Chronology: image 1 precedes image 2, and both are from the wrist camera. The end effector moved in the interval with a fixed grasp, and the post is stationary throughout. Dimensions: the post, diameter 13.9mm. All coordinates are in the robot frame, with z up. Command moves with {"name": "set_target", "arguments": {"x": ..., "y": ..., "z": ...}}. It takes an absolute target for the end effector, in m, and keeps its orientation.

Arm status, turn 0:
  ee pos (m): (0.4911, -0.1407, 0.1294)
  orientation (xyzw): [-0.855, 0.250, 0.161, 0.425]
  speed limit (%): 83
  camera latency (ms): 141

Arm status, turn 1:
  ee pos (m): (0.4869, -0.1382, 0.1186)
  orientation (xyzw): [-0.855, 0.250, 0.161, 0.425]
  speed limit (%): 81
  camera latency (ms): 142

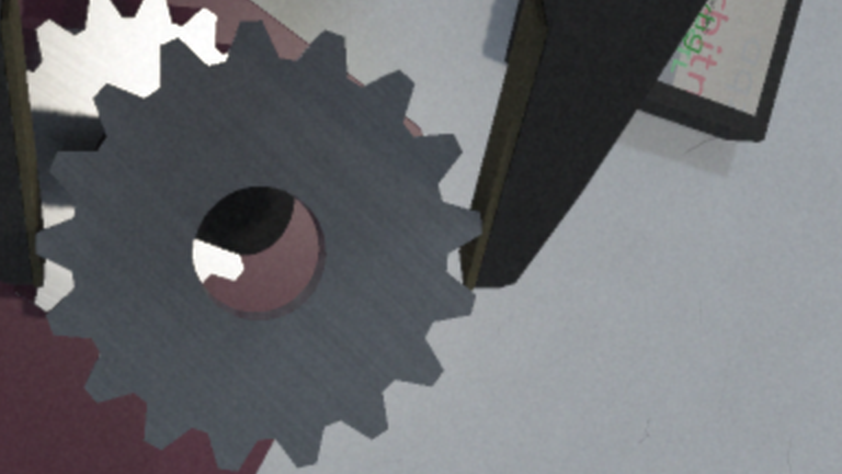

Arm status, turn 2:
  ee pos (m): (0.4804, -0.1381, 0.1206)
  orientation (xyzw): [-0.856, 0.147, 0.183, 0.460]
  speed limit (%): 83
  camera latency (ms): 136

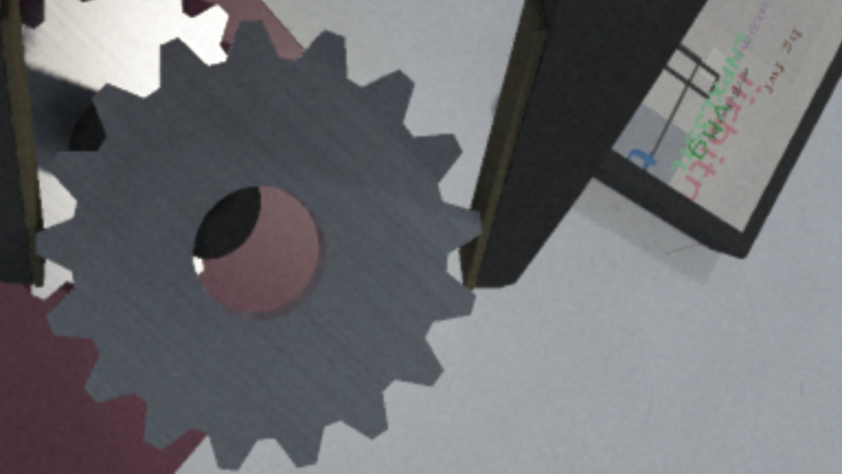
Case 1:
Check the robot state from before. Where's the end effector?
(0.4804, -0.1381, 0.1206)

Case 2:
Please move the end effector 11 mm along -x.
{"name": "set_target", "arguments": {"x": 0.4694, "y": -0.1381, "z": 0.1206}}
